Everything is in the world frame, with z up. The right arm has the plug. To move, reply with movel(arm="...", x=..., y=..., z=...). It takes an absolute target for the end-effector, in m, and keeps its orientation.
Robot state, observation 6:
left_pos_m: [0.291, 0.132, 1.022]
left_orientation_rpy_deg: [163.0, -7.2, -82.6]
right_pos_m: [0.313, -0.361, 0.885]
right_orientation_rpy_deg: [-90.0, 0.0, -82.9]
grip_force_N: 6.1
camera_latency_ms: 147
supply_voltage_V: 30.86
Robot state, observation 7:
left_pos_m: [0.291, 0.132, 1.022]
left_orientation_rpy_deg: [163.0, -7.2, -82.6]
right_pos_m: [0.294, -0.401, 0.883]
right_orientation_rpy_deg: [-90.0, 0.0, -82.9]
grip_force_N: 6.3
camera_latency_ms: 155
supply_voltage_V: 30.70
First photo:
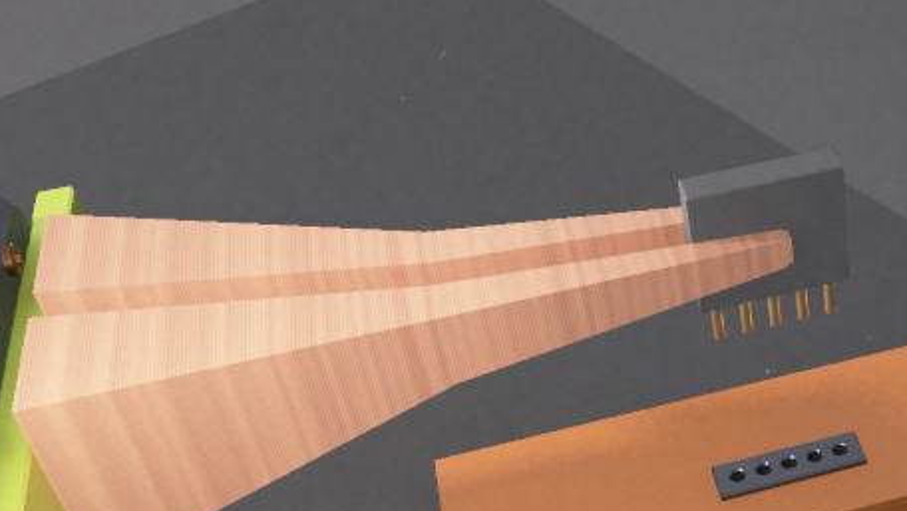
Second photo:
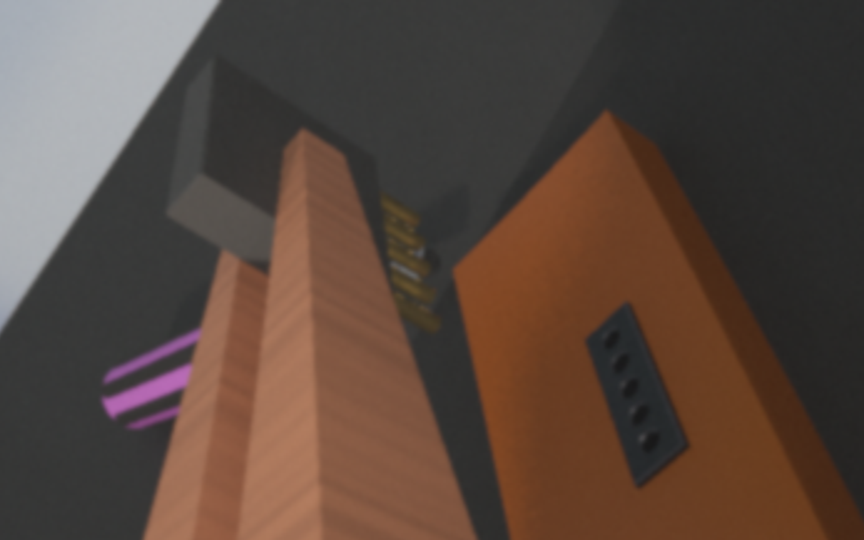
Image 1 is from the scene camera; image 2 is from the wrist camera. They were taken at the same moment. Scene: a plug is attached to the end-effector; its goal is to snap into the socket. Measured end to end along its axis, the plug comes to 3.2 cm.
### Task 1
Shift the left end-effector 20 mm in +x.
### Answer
movel(arm="left", x=0.311, y=0.132, z=1.022)
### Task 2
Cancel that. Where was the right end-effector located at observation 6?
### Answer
[0.313, -0.361, 0.885]
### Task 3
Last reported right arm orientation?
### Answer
[-90.0, 0.0, -82.9]
